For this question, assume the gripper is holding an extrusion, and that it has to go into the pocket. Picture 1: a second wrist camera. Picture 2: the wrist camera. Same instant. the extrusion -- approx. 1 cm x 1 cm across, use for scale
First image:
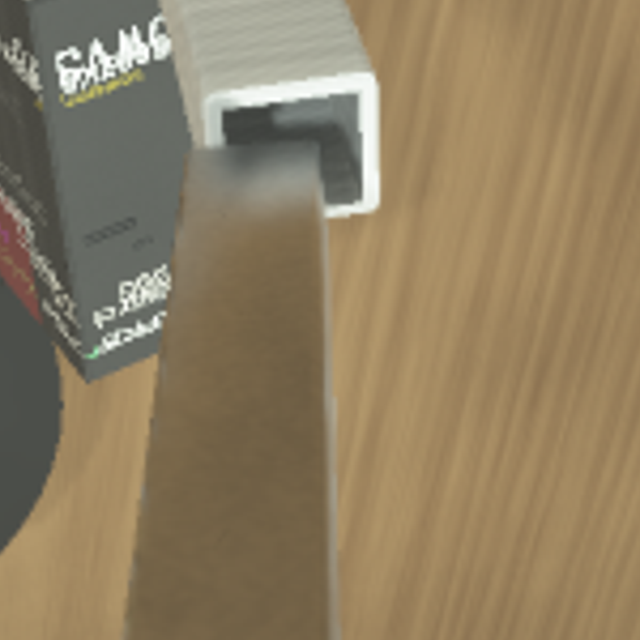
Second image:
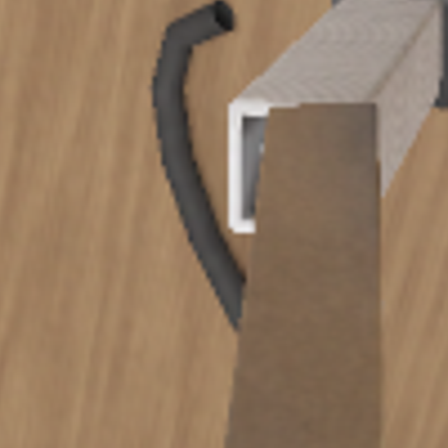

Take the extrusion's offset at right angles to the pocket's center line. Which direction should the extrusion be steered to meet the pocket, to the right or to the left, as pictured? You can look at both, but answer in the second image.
It should be steered to the left.

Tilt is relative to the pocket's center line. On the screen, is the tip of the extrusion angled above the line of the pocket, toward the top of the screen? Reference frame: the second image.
Yes

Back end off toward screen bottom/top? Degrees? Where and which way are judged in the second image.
Toward screen bottom, 11°

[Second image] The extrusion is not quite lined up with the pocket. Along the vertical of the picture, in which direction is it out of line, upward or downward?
Upward

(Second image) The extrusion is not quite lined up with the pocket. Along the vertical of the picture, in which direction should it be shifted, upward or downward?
Downward

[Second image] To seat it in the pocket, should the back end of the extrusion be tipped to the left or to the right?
left

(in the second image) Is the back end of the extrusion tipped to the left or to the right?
right
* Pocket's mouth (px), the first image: [293, 157]
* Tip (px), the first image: [257, 204]
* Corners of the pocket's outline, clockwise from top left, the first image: [220, 109], [360, 90], [363, 202], [229, 220]
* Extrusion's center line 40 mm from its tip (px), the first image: [242, 520]
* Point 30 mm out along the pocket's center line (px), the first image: [379, 432]
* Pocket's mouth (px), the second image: [294, 172]
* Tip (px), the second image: [324, 153]
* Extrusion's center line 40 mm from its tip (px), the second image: [310, 413]
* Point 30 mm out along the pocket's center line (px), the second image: [210, 280]
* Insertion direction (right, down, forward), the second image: [0.29, -0.23, 0.93]
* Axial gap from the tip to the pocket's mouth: 1.9 mm
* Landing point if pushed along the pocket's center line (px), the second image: [328, 148]
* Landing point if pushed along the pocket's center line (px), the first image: [253, 189]

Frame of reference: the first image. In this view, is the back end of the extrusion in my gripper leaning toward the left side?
Yes

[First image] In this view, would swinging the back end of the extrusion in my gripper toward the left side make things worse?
Yes
